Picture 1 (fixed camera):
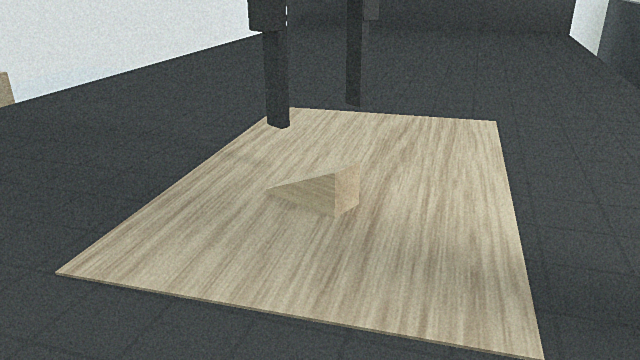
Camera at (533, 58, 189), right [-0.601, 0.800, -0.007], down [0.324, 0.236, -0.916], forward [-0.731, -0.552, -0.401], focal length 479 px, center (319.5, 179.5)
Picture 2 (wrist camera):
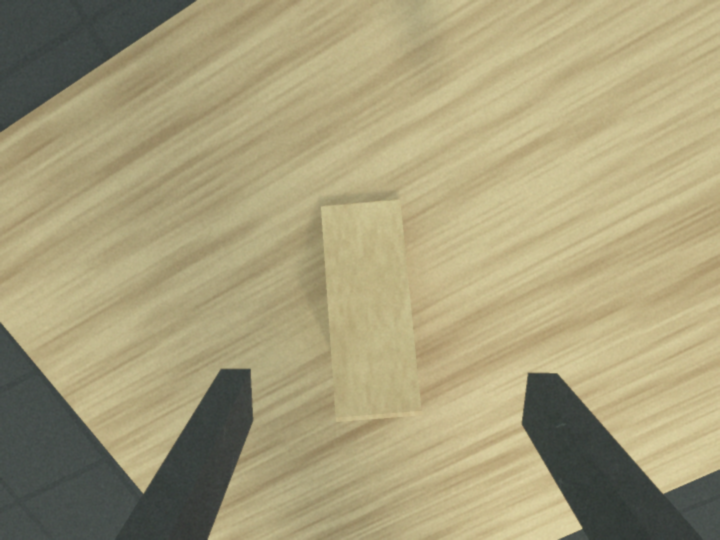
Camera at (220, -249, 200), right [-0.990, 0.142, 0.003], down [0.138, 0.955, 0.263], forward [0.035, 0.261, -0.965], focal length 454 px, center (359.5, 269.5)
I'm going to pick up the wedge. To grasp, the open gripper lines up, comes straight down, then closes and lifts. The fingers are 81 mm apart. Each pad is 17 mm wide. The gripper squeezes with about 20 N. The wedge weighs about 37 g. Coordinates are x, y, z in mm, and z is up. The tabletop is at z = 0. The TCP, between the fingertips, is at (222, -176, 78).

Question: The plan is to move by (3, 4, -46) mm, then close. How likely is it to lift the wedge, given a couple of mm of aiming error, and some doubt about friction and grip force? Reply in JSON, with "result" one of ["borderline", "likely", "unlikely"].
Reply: {"result": "unlikely"}
